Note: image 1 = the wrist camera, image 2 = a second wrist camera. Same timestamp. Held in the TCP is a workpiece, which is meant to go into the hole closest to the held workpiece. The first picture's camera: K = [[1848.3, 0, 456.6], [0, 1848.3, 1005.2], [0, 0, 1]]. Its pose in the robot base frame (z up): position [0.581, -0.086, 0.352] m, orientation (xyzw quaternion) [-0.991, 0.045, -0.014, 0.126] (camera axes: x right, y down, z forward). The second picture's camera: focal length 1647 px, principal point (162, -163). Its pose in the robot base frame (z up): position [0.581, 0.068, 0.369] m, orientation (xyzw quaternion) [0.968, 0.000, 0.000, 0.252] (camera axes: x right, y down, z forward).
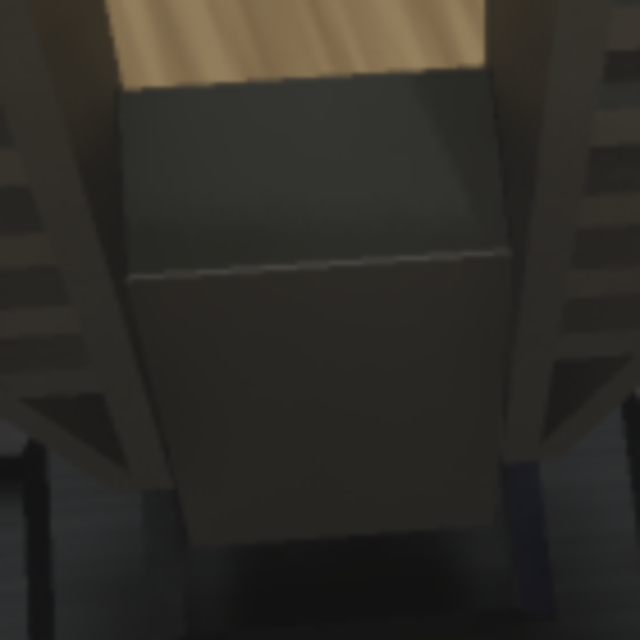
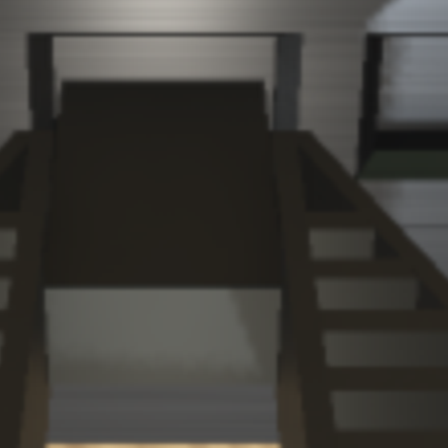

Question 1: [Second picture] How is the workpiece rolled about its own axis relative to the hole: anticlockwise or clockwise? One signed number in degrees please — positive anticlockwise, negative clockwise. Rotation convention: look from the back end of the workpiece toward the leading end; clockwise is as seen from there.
0
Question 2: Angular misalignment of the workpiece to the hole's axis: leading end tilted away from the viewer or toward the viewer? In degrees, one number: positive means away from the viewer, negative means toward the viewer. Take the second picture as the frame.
0
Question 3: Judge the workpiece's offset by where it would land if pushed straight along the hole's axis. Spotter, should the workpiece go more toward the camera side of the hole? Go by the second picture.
No
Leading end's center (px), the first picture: (336, 459)
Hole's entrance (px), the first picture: (343, 508)
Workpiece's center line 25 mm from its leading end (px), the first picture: (312, 173)
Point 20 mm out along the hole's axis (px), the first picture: (326, 309)
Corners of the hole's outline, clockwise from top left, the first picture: (168, 425), (499, 401), (520, 593), (180, 619)
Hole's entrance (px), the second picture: (164, 108)
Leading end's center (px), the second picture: (162, 125)
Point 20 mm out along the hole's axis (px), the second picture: (164, 263)
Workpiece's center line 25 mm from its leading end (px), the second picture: (162, 335)
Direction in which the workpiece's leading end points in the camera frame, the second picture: [0.00, -0.49, 0.87]
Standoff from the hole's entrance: 3.8 mm
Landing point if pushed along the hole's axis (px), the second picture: (162, 98)
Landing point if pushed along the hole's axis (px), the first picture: (339, 492)
